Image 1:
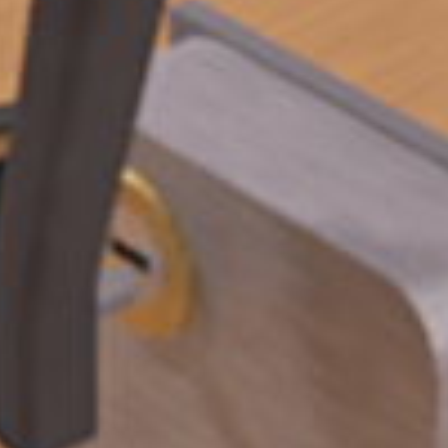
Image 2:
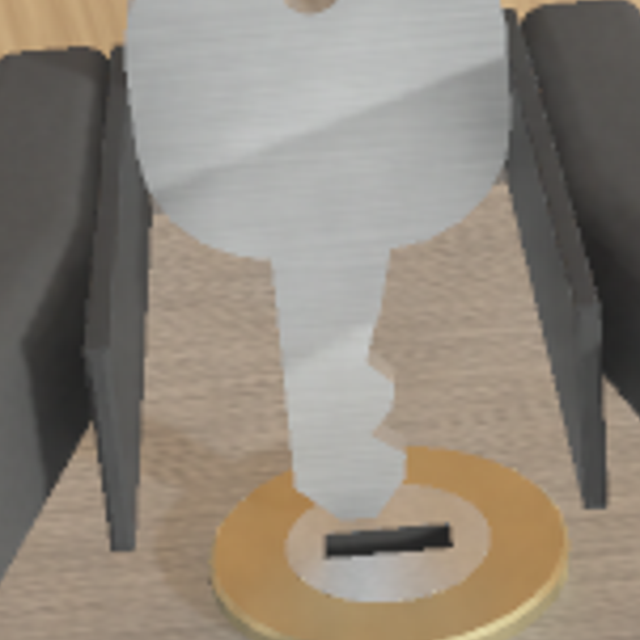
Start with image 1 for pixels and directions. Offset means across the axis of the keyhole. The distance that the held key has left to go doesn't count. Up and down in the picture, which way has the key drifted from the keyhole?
Down
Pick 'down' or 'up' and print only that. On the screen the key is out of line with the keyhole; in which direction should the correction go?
up
